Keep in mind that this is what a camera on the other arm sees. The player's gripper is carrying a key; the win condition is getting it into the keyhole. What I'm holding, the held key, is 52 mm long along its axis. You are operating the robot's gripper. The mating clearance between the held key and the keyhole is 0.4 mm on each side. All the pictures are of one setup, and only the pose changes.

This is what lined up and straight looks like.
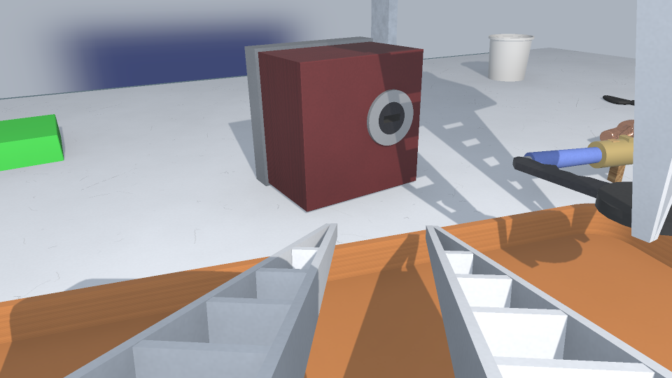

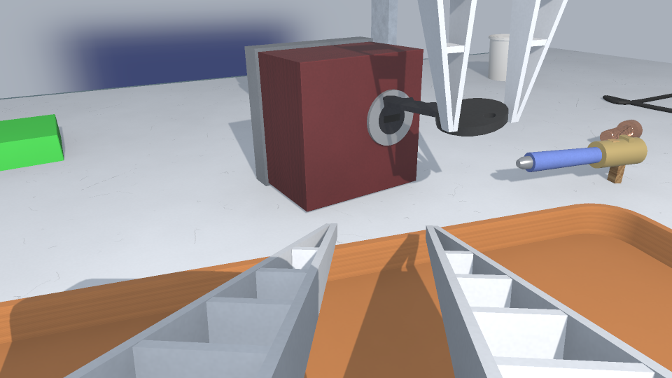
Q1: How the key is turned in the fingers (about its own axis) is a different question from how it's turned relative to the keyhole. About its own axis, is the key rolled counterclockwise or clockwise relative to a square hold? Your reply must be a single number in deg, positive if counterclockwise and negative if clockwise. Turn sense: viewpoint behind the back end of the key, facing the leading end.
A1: 13
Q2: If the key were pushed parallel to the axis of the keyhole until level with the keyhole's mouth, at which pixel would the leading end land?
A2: (384, 99)
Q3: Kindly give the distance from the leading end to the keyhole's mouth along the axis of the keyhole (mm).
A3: 0.4 mm

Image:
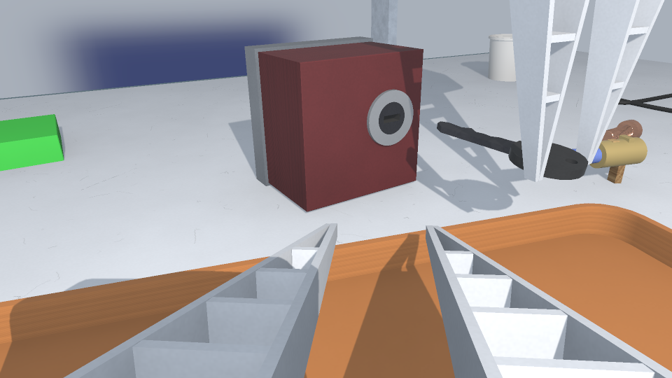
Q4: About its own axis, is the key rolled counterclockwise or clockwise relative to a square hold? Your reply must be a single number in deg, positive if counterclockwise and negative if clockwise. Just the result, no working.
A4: -1
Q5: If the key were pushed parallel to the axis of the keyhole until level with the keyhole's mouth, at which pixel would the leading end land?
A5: (396, 111)
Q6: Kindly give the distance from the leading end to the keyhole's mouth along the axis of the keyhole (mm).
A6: 25.3 mm

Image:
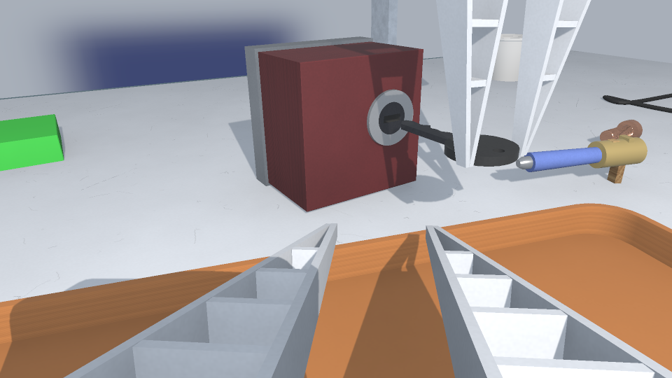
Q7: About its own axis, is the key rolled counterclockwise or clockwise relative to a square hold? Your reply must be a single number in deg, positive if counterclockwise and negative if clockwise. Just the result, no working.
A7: 3
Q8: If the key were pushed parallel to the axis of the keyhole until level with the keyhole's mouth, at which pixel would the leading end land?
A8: (391, 119)
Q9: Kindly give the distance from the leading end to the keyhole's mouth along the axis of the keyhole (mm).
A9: 7.9 mm

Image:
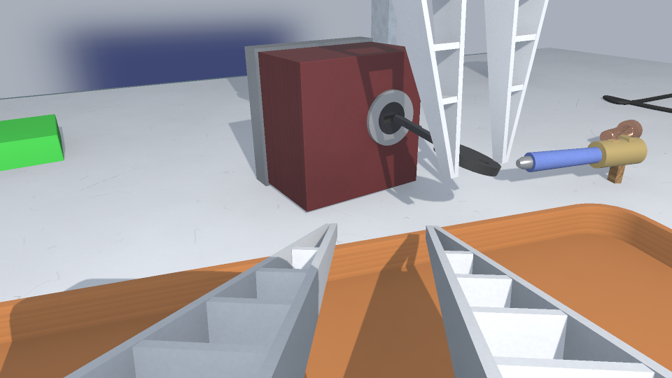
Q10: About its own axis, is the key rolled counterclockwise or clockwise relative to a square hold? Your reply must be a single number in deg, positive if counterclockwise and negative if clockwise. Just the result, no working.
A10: -19
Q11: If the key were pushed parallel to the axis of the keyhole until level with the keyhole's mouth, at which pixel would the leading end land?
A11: (395, 117)
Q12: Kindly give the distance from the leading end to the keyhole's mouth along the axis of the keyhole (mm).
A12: 0.4 mm

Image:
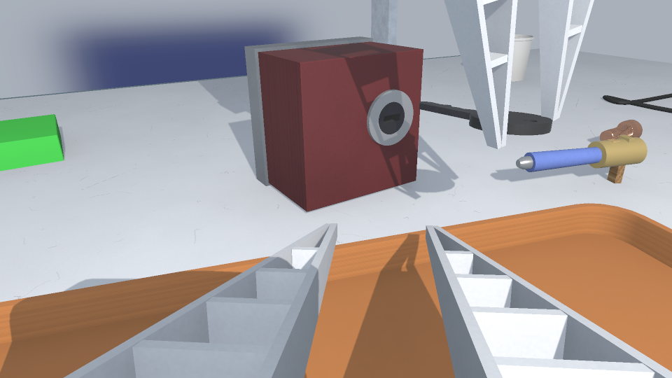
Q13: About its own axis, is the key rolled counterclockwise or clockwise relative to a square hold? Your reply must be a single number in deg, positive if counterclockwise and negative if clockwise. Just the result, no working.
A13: -15
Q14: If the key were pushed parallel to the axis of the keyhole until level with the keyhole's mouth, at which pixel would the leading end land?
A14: (392, 96)
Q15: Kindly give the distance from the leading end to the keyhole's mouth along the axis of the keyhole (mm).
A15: 17.6 mm

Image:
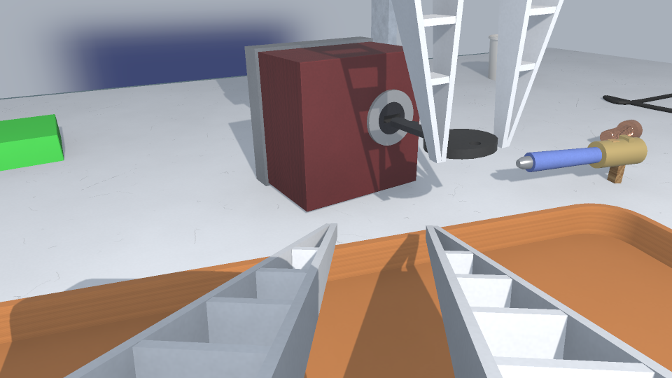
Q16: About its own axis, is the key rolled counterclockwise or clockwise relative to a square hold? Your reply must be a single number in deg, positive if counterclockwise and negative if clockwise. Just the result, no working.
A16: 0
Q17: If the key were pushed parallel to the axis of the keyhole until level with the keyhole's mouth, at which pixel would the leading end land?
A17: (388, 118)
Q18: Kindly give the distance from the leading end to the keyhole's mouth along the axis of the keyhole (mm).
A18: 3.9 mm
